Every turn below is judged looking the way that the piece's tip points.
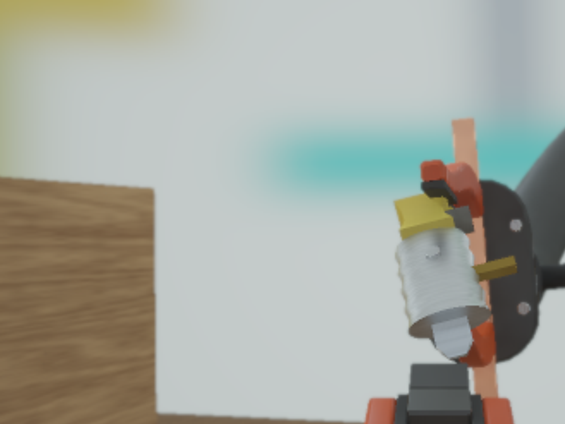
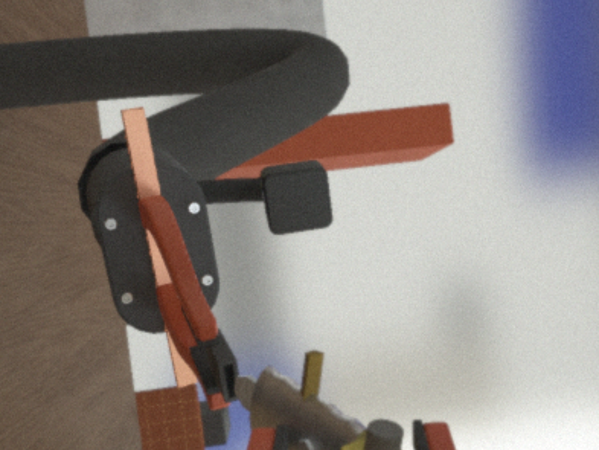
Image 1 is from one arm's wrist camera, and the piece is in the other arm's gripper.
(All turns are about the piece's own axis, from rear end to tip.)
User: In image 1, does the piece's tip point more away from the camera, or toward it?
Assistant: Toward

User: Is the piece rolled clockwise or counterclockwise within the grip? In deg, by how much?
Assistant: 13 degrees clockwise

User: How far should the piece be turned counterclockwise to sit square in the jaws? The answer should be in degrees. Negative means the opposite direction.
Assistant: 13
